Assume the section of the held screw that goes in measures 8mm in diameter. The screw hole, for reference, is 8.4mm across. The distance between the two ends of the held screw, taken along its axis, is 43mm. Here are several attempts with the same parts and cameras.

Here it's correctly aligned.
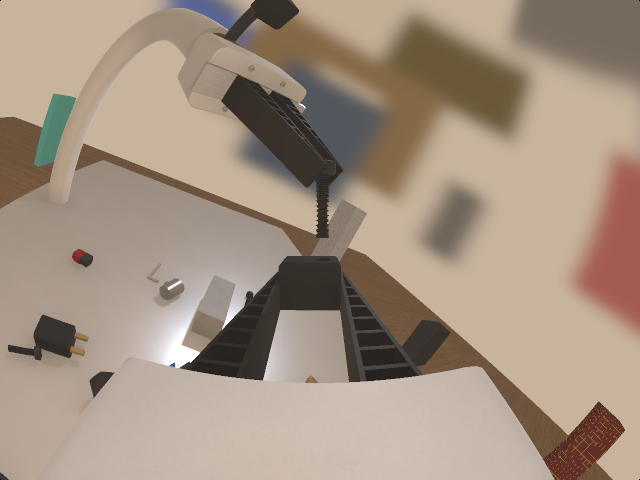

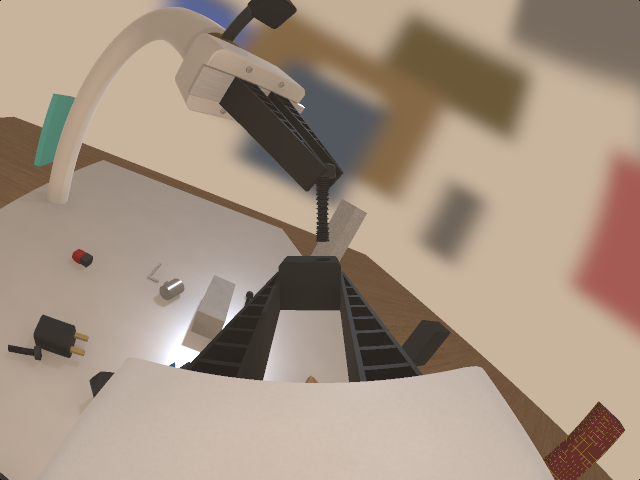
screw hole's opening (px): (322, 259)
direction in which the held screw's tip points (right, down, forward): [0.00, 0.99, 0.11]

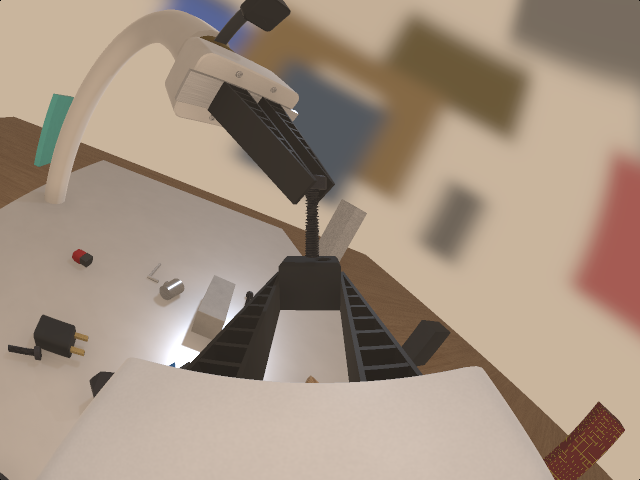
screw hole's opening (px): (322, 259)
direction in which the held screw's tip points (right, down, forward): [0.00, 0.99, 0.12]
